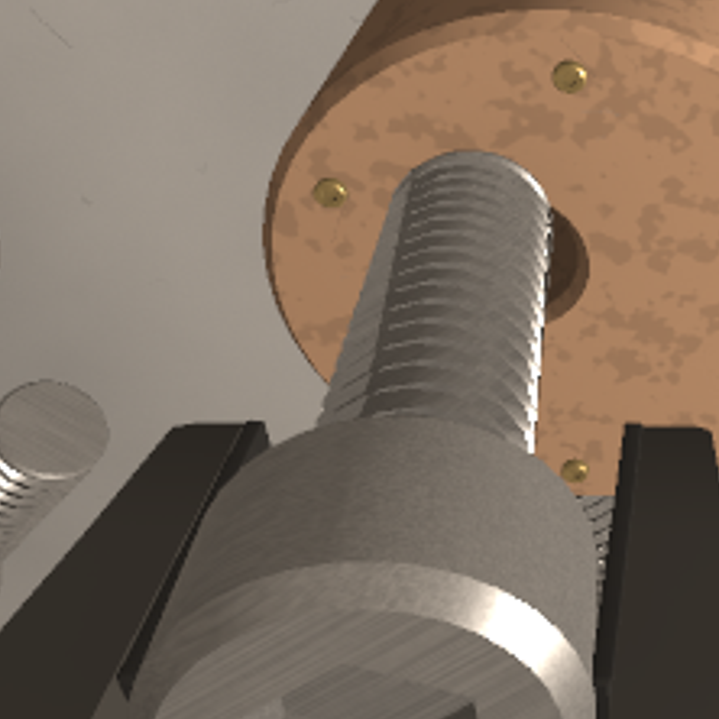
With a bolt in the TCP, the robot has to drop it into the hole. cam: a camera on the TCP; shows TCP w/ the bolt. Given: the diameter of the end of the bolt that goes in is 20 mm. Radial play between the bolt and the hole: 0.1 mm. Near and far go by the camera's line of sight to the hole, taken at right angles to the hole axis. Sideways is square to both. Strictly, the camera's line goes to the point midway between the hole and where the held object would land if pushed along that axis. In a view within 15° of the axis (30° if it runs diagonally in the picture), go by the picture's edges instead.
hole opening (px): (498, 262)
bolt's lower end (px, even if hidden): (472, 217)
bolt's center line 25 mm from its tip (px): (448, 338)
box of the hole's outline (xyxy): [420, 199, 576, 320]
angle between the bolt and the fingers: 9.4 degrees
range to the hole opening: 15.8 cm
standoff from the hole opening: 3.9 mm
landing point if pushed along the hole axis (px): (479, 199)
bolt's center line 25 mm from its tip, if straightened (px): (422, 360)
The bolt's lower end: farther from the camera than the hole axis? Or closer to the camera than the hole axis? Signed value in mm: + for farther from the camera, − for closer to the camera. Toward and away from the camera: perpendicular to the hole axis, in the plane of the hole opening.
-8.9
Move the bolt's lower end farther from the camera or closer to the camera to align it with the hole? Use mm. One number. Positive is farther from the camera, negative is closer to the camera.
+8.9
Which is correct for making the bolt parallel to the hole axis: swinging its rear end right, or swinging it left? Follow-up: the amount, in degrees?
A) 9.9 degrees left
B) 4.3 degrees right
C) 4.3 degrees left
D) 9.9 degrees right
C
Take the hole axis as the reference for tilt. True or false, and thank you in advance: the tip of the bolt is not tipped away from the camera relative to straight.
False
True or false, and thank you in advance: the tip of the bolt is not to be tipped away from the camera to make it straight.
True
